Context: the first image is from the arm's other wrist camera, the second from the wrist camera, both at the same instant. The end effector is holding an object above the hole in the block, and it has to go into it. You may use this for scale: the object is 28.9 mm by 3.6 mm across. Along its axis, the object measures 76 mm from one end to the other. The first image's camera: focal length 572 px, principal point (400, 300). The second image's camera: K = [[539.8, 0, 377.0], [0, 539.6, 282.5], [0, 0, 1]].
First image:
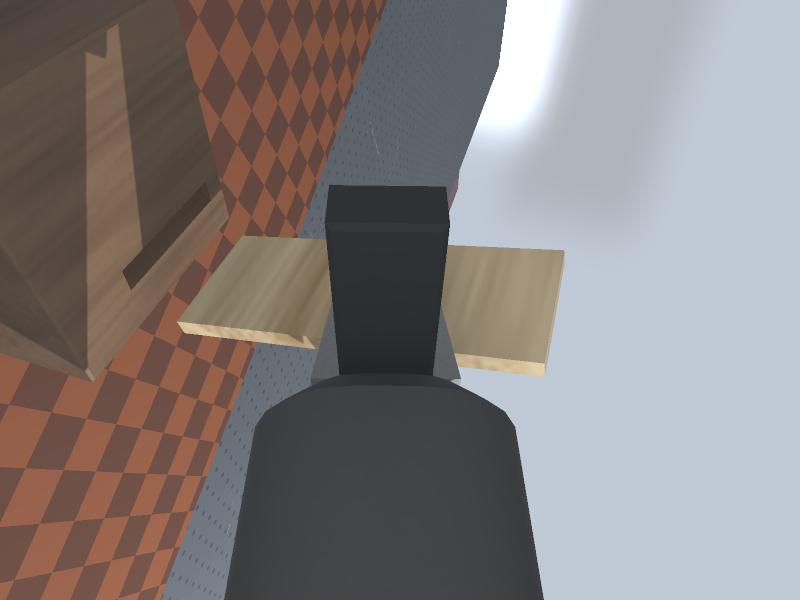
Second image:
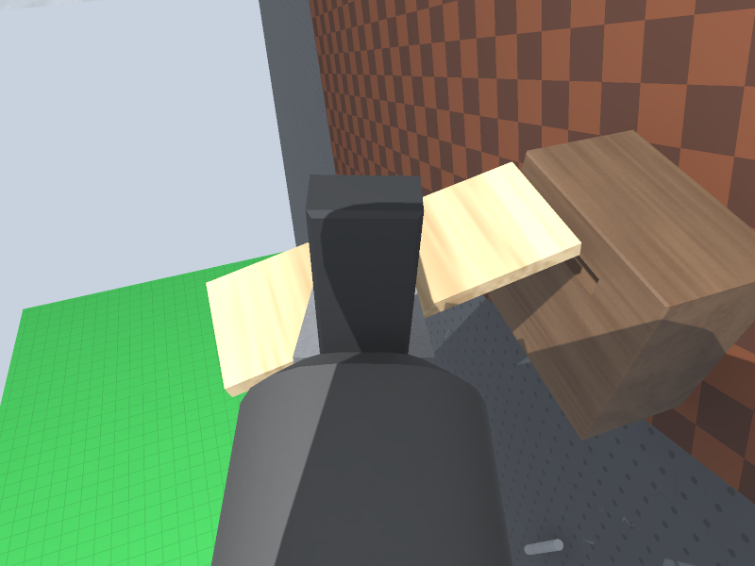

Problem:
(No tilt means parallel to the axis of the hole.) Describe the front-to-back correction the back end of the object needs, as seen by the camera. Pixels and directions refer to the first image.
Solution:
Leaning away from the camera

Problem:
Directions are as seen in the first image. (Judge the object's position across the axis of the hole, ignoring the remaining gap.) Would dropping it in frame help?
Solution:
No

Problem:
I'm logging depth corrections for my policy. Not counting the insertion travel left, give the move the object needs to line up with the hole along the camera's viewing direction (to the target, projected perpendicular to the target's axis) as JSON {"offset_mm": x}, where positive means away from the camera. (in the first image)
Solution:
{"offset_mm": -10.3}

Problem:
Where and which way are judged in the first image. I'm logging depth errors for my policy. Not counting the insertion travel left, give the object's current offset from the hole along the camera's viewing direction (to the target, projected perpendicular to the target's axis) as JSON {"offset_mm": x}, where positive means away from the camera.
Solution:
{"offset_mm": 10.3}

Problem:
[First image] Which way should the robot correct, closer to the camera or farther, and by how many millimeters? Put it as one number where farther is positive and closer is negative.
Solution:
-10.3 mm

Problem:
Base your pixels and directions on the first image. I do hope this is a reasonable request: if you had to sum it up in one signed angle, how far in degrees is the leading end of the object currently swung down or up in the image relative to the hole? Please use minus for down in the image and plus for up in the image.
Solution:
-9°

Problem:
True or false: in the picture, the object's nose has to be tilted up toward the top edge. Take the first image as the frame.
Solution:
True
